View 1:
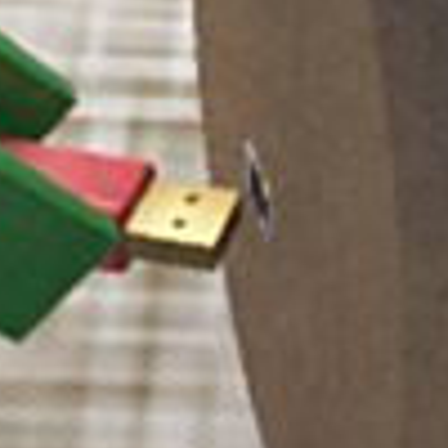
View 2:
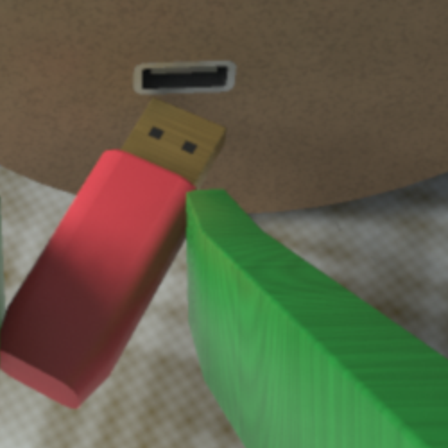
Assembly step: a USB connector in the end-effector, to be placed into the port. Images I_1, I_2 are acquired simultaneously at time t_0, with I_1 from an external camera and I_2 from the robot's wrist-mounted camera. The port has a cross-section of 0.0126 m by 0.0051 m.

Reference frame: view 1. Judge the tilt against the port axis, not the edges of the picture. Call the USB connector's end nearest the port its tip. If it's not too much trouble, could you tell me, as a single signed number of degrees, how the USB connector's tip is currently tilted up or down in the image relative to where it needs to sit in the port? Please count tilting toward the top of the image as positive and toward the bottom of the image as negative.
-16°
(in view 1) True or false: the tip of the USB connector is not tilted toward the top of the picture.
True
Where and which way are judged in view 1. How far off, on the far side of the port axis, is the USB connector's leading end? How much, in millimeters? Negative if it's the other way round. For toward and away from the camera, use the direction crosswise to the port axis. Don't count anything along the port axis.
2.5
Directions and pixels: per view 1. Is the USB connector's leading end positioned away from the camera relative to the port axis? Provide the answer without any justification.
Yes
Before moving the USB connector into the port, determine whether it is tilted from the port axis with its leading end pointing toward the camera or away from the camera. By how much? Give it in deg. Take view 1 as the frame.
26 degrees toward
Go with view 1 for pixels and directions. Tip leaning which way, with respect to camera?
Toward the camera.
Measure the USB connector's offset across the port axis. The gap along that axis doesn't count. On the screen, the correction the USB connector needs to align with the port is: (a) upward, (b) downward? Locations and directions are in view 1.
(a) upward
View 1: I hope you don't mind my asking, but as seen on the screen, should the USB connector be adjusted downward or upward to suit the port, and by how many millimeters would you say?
Upward, 4.4 mm
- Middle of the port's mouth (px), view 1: (259, 193)
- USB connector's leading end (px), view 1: (228, 232)
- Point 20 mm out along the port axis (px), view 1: (103, 212)
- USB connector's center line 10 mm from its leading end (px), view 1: (154, 220)
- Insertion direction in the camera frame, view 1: [0.97, -0.10, 0.23]
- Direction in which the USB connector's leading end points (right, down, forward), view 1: [0.96, 0.13, -0.24]
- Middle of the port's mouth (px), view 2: (184, 77)
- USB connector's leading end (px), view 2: (189, 119)
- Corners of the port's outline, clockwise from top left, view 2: (141, 68), (228, 65), (226, 86), (141, 89)
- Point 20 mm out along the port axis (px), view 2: (196, 191)
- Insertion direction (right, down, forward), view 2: [0.01, -0.78, 0.63]
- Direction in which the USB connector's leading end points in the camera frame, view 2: [0.51, -0.72, 0.48]
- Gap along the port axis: 4.1 mm
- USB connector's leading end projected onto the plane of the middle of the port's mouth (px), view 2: (187, 98)
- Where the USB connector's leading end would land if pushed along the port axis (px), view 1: (259, 228)
